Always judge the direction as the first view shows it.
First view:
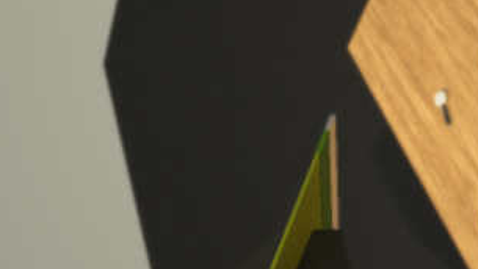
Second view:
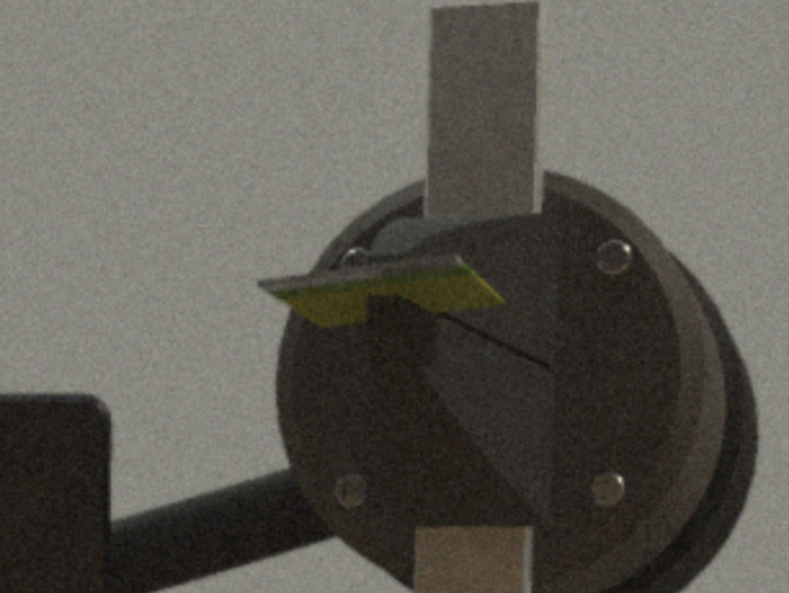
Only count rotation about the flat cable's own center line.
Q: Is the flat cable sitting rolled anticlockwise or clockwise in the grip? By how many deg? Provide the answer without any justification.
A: 6° clockwise
